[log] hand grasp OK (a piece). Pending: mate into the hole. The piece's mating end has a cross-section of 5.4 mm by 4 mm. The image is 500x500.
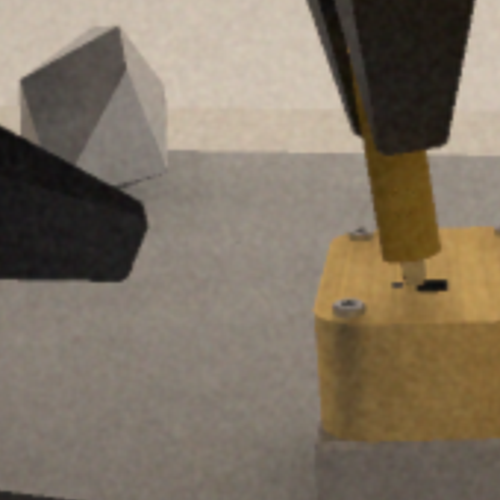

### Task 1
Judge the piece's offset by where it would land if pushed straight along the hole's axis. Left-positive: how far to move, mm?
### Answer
-2.5 mm

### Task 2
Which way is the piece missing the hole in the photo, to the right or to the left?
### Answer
It's missing it to the left.

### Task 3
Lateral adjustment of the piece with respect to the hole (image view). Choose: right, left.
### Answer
Right

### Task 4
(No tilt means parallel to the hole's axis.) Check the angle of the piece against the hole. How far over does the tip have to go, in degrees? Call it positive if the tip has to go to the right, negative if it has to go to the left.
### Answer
-7°

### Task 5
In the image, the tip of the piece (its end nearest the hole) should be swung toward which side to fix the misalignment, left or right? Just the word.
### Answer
left

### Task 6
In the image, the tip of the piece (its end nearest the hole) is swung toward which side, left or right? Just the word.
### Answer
right
